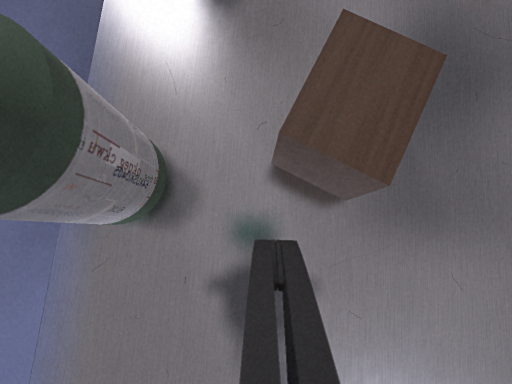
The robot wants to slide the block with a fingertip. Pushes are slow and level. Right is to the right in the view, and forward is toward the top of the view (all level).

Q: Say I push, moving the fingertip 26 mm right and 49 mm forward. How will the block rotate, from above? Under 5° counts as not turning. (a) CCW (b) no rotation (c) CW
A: b
